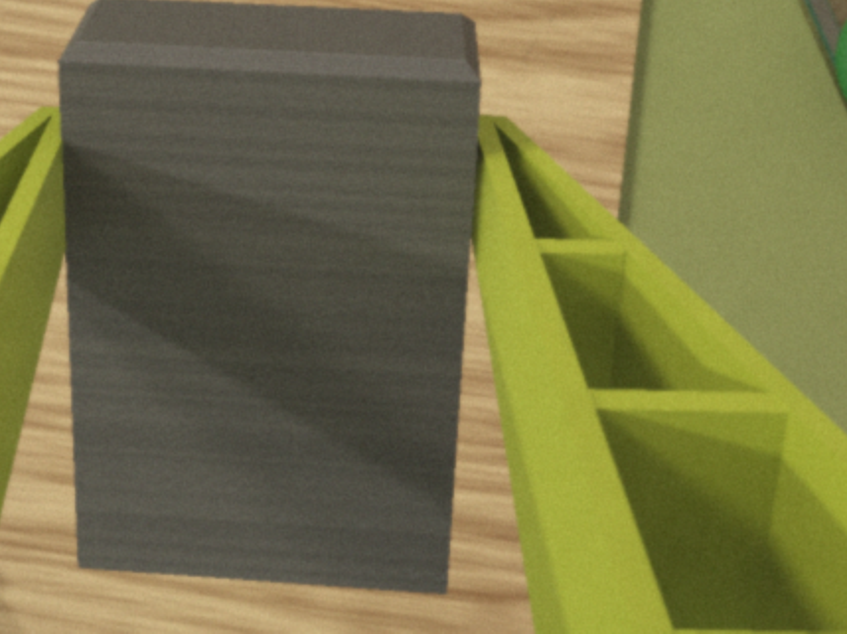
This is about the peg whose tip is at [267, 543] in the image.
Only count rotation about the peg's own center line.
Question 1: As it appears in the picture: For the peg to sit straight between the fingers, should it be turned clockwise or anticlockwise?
anticlockwise
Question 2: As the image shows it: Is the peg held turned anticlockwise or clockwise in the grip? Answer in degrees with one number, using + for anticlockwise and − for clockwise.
-4
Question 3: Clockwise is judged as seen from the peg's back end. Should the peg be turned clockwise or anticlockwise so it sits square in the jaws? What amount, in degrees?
4° anticlockwise
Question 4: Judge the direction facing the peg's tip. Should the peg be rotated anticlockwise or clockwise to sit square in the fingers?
clockwise
